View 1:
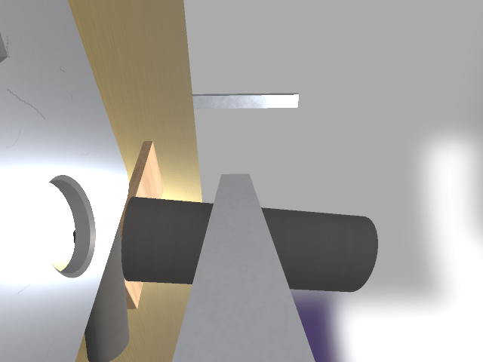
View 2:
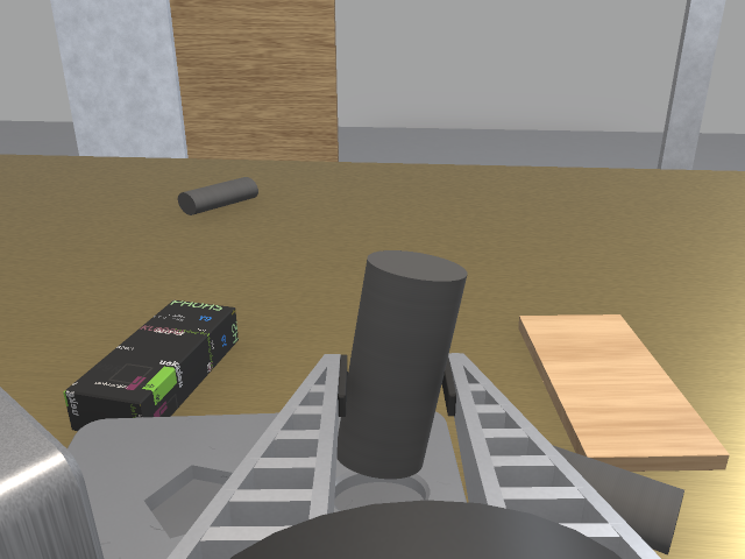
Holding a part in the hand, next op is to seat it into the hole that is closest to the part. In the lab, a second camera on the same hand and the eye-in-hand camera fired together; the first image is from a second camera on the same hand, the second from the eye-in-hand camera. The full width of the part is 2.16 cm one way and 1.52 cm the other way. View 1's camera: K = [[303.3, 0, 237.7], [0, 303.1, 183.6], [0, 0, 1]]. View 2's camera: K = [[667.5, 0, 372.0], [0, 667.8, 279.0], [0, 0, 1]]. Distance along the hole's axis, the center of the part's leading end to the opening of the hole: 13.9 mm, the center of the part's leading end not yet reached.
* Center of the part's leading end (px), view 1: (131, 239)
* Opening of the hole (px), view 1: (72, 227)
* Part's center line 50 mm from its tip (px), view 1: (349, 254)
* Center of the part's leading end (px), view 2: (379, 457)
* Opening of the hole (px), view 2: (378, 491)
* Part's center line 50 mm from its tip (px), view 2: (416, 270)
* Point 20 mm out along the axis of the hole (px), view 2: (378, 427)
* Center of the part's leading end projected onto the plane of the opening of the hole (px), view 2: (379, 501)
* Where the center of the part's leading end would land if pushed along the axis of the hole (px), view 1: (65, 241)
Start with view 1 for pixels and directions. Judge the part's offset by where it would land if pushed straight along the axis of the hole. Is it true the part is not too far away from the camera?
Yes
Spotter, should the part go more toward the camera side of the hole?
No
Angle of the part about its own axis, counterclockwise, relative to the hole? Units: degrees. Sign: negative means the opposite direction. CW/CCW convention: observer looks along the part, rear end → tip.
-2
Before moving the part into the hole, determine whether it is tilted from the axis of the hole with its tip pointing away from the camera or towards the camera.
Towards
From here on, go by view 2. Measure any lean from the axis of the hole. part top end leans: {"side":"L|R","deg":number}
{"side":"R","deg":9}
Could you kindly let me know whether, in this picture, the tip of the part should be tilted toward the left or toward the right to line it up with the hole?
The tip should be tilted toward the right.
